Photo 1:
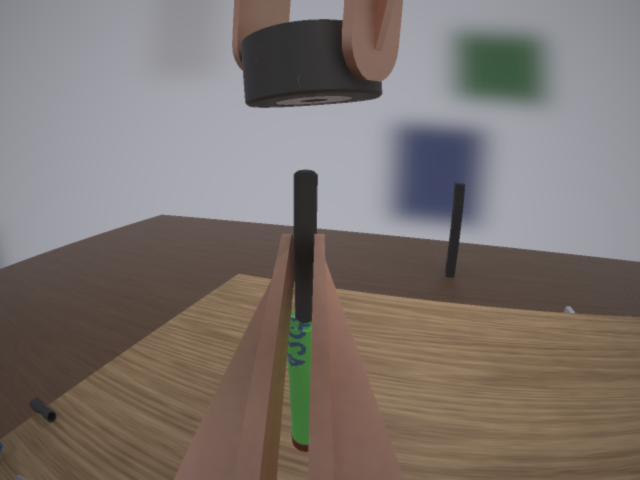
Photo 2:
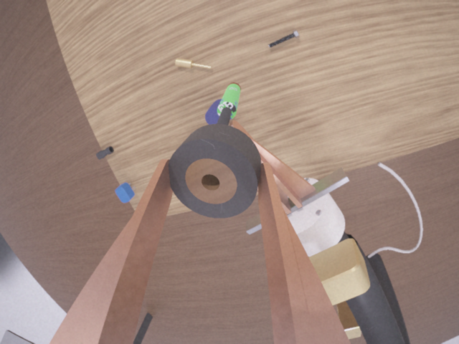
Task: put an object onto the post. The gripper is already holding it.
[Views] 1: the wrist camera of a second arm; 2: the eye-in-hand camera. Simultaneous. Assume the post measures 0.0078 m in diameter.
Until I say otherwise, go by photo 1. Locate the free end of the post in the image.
(305, 171)
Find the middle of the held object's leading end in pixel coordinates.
(314, 100)
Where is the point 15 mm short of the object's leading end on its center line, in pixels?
(310, 51)
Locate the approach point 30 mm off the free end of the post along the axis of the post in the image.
(306, 75)
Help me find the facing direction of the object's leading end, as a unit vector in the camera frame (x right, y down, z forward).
[0.07, 0.95, 0.31]
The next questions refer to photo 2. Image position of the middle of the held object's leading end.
(220, 162)
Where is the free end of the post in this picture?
(217, 140)
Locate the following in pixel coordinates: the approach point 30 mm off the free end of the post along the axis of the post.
(209, 166)
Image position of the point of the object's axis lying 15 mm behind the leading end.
(212, 178)
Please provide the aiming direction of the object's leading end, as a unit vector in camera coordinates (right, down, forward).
[0.20, -0.50, 0.84]
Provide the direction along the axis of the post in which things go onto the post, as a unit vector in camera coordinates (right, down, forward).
[0.08, -0.51, 0.85]
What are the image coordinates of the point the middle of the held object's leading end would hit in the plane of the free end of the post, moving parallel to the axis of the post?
(225, 143)
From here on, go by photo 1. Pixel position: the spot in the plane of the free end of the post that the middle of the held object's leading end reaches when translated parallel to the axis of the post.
(312, 174)
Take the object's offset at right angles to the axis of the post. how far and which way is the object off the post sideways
2.2 mm right
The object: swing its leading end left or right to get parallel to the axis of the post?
left
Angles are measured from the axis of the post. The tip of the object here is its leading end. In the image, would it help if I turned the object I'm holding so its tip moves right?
No
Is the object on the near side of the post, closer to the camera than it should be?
Yes
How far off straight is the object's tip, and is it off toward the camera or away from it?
5°, toward the camera
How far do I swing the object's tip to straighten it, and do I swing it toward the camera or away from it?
5°, away from the camera
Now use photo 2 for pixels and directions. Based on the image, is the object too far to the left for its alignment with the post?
No
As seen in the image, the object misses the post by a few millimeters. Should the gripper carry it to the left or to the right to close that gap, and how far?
To the left, 4.5 mm
